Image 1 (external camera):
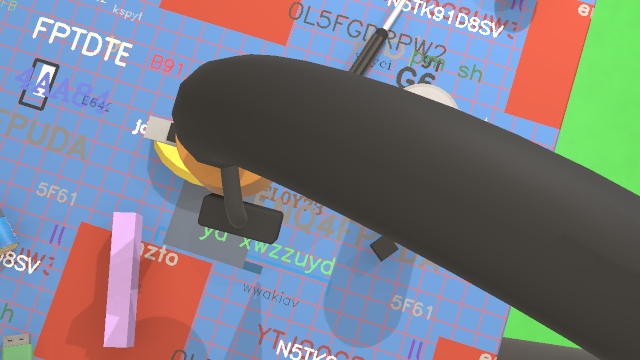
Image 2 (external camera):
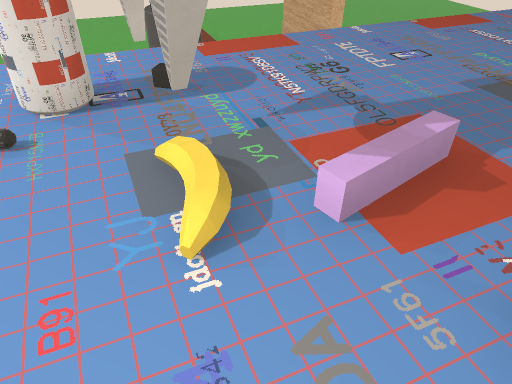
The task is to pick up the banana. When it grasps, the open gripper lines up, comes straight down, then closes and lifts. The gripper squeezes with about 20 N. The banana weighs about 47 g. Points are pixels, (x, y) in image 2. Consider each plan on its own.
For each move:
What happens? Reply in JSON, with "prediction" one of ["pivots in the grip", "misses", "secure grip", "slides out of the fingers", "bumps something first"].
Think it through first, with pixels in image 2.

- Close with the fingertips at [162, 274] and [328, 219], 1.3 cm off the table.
Way in: clear.
Between the pads: nothing. They close 1.6 cm to the side of it.
Answer: {"prediction": "misses"}

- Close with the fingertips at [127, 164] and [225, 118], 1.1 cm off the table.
Way in: clear.
The fingers overlap it by 0.6 cm from their tips.
They meet a corner or a slope.
That's too steep for friction to hold.
Answer: {"prediction": "slides out of the fingers"}
